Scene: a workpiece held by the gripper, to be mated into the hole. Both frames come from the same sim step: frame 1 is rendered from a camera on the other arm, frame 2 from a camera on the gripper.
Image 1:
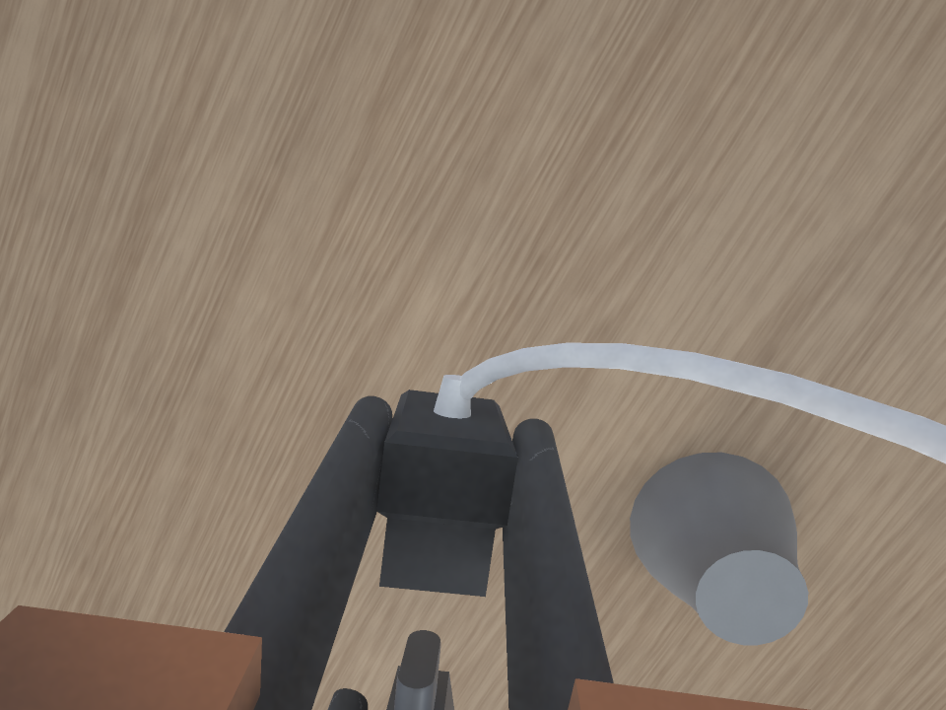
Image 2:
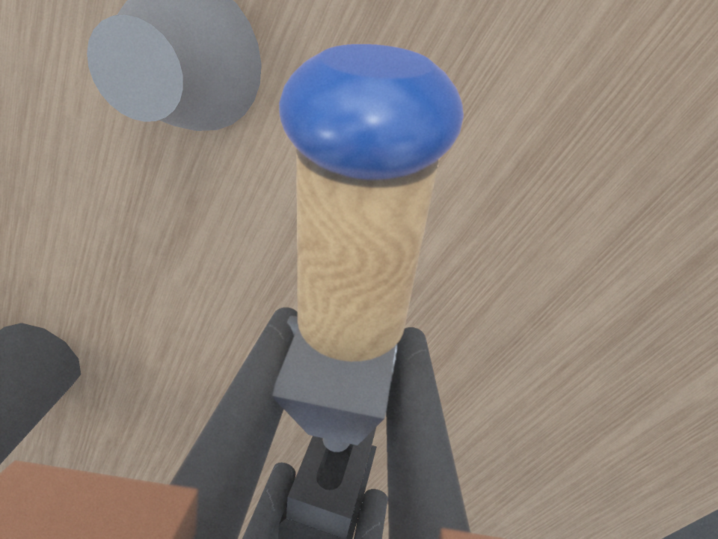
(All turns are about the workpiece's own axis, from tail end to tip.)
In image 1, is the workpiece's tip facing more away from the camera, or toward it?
toward

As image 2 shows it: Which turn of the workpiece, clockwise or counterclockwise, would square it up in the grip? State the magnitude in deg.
5° counterclockwise

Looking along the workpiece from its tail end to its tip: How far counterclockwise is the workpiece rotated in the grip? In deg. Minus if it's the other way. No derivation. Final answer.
-5
